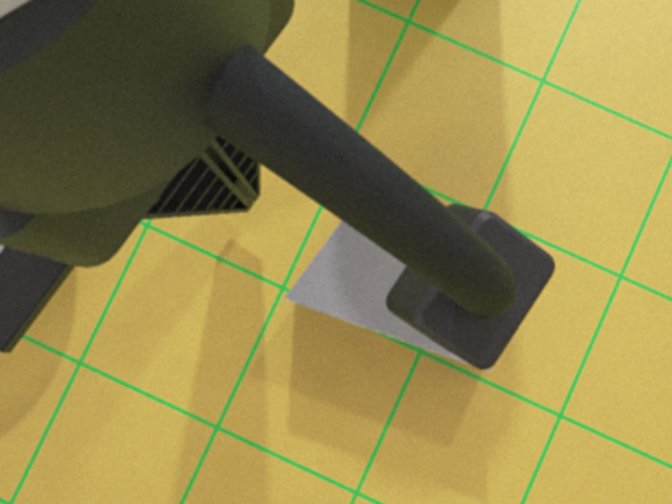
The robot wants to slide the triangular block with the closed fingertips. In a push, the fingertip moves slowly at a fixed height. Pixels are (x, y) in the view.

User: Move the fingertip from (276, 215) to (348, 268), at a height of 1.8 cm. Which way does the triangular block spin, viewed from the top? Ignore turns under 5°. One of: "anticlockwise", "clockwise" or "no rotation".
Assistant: no rotation
